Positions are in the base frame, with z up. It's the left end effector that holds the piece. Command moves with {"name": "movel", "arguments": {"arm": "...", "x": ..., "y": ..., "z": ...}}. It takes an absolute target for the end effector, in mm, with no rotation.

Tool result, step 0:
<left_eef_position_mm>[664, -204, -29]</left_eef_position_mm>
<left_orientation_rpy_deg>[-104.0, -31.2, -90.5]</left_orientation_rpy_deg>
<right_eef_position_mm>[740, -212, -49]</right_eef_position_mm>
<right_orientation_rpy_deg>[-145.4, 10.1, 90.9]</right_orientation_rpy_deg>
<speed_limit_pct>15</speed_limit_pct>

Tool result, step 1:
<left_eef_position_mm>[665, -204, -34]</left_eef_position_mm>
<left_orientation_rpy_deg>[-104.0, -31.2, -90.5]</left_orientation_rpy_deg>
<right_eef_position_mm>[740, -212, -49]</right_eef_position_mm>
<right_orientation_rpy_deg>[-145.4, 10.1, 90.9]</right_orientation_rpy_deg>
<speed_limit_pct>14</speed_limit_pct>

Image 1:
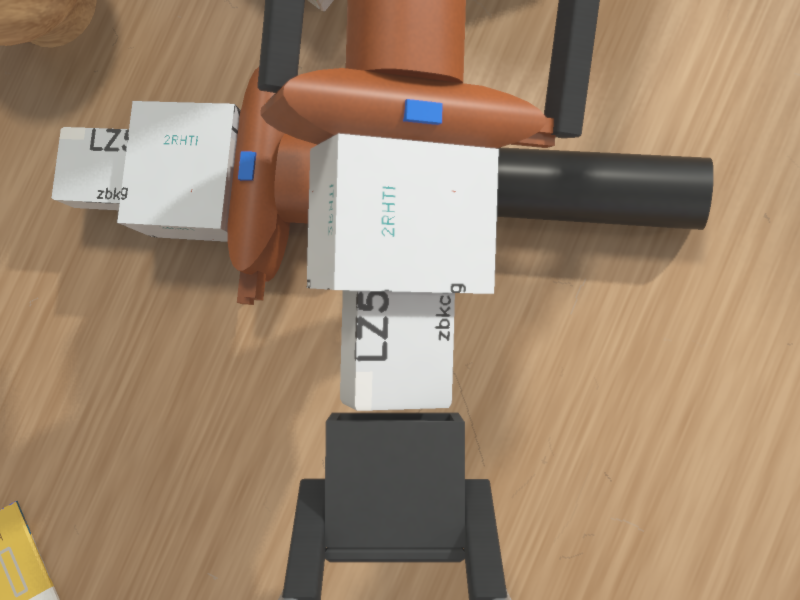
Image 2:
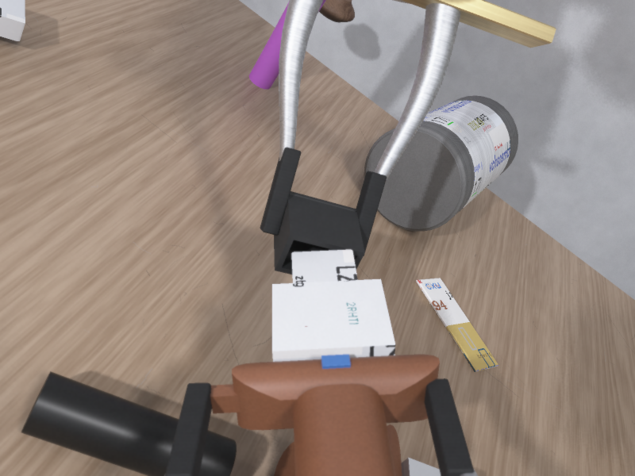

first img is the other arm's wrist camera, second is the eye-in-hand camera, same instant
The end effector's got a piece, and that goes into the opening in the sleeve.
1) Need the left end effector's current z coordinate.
-34 mm

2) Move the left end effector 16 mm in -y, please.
{"name": "movel", "arguments": {"arm": "left", "x": 665, "y": -220, "z": -34}}

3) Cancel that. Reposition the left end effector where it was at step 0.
{"name": "movel", "arguments": {"arm": "left", "x": 664, "y": -204, "z": -29}}
